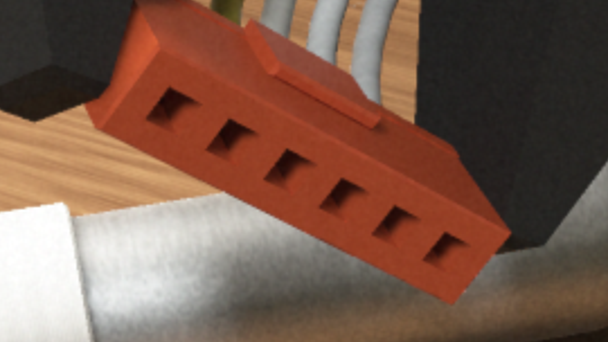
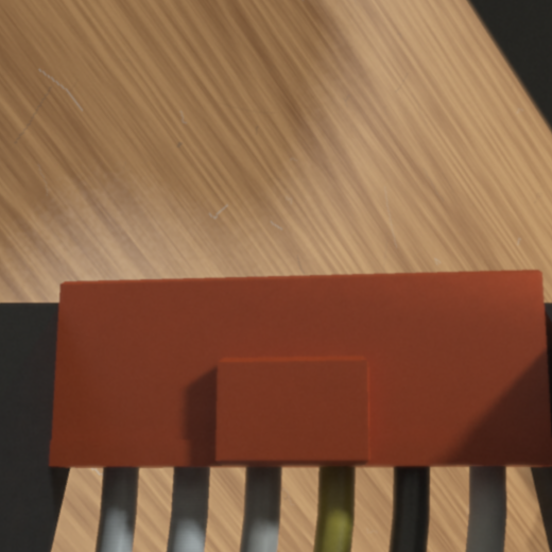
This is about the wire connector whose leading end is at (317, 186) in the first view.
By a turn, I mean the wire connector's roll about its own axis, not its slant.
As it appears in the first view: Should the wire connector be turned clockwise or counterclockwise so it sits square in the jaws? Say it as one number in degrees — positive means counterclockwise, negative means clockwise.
6.7
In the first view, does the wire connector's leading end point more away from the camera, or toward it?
Toward
